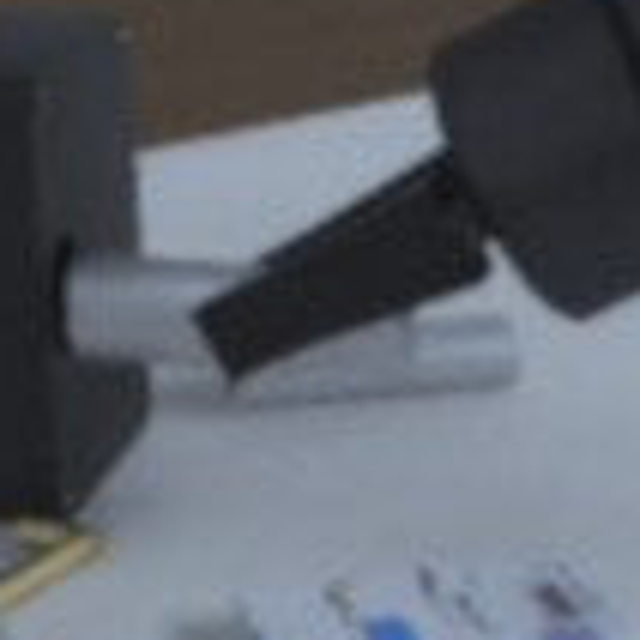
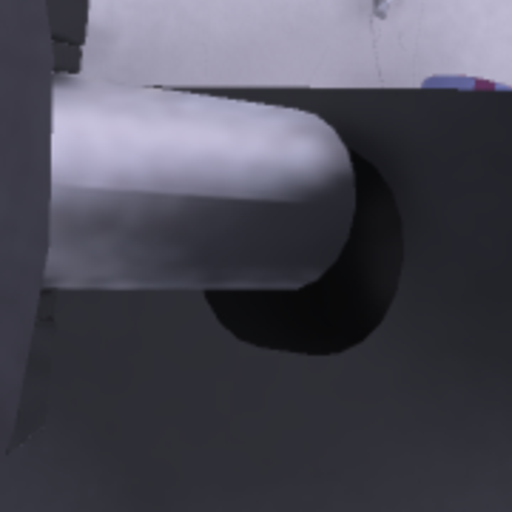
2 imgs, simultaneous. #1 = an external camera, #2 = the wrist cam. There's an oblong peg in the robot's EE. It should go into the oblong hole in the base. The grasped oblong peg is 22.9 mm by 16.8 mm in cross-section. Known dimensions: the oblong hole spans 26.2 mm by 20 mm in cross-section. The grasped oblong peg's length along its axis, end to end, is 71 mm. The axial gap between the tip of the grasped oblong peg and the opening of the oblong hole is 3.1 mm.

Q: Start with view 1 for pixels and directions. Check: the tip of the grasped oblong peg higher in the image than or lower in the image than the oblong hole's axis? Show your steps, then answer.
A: Tip at [75, 306], oblong hole at [66, 294]
Gap along the axis ≈ 3.1 mm
Pushed straight in, it lands at [60, 305]
Its miss has a component of 11.3 px down in the image
Scale that way ≈ 4.71 px/mm
Offset = 11.3 / 4.71 = 2.4 mm
=> lower
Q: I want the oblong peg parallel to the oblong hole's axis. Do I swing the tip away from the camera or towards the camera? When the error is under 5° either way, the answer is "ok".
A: ok
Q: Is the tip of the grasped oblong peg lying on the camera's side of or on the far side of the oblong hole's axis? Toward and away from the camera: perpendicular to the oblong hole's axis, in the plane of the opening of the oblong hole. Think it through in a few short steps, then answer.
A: View 1: tip at [75, 306], oblong hole at [66, 294]
View 2: tip at [268, 196], oblong hole at [294, 247]
Let g be the gap along the axis, d the offset away from view 1's camera, and s the offset downward in view 1
s ≈ 2.4 mm
In view 1 it looks 1.8 mm out along the axis: 0.96 g + 0.28 d = 1.8
In view 2 it looks -4.7 mm across the axis (down is positive): 0.94 d - 0.35 s = -4.7
Solving: g = 3.1 mm, d = -4.1 mm
=> camera's side
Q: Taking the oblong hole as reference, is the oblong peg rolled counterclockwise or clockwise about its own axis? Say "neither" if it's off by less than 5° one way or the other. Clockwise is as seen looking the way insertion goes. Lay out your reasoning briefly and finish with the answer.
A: Across its tip, its midline runs from [72, 259] to [77, 352]
Matched to the oblong hole, that would run from [72, 260] to [78, 351]
So it's rolled about 2° clockwise
=> neither
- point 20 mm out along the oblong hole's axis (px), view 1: [160, 300]
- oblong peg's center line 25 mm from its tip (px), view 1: [193, 313]
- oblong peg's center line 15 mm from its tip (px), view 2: [152, 187]
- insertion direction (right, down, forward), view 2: [0.59, 0.07, 0.80]
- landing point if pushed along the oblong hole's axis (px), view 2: [290, 198]
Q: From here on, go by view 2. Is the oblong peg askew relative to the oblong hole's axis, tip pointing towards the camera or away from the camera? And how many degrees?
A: 0°
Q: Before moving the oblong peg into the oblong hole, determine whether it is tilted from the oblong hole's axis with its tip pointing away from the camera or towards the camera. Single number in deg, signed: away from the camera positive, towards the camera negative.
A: 0
